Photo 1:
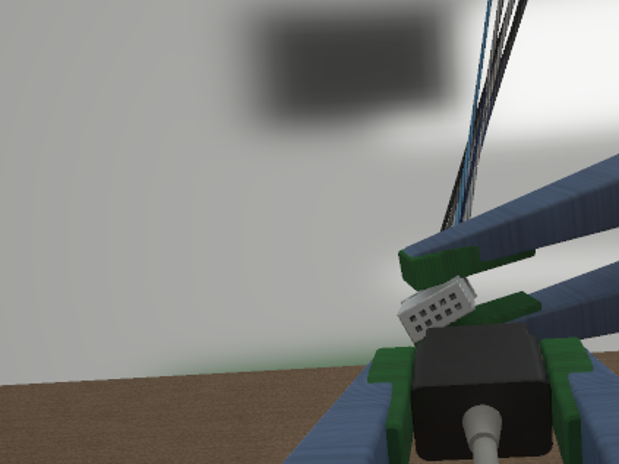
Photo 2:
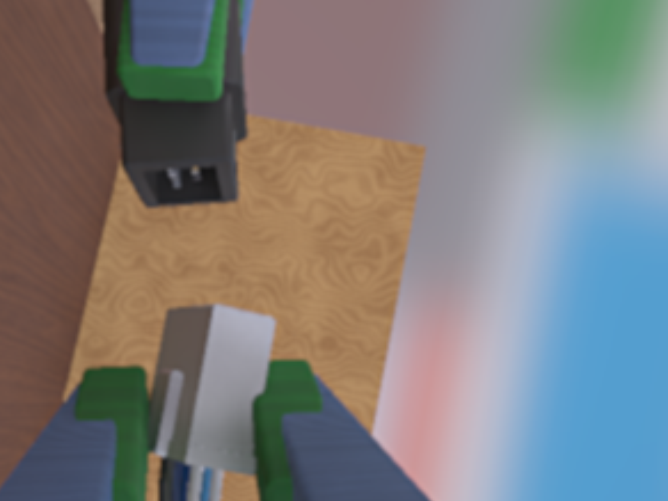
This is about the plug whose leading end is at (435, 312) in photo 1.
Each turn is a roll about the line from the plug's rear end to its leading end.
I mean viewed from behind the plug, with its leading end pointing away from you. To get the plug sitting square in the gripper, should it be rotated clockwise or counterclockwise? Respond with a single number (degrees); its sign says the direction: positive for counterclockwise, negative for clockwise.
+22
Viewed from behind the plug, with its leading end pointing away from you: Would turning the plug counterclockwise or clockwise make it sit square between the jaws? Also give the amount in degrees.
22° counterclockwise
